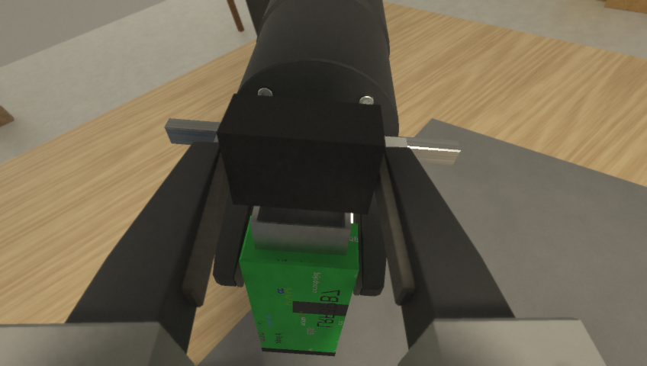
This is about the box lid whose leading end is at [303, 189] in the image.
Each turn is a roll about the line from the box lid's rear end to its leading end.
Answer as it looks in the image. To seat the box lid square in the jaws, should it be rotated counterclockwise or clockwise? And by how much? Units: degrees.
5 degrees counterclockwise

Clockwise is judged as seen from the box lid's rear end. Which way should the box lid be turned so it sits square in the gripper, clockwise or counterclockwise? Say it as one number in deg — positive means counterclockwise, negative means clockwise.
5

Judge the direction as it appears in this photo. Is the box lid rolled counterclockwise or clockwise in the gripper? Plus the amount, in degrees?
5 degrees clockwise
